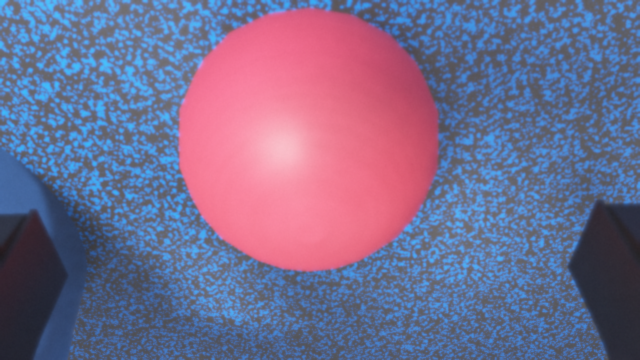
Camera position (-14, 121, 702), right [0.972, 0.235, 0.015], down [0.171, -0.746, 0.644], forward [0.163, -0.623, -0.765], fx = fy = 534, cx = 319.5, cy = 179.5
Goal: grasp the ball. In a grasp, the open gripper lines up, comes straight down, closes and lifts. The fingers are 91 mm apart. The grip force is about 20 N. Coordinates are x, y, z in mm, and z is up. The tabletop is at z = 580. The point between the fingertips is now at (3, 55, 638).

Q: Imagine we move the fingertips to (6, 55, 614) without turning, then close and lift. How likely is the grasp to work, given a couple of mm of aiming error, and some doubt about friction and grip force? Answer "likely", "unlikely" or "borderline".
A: likely

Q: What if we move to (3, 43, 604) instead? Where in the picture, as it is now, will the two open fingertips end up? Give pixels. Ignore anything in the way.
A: (111, 172) and (496, 166)

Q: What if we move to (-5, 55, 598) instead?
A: (79, 110) and (481, 103)

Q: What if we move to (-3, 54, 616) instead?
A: (63, 165) and (508, 158)
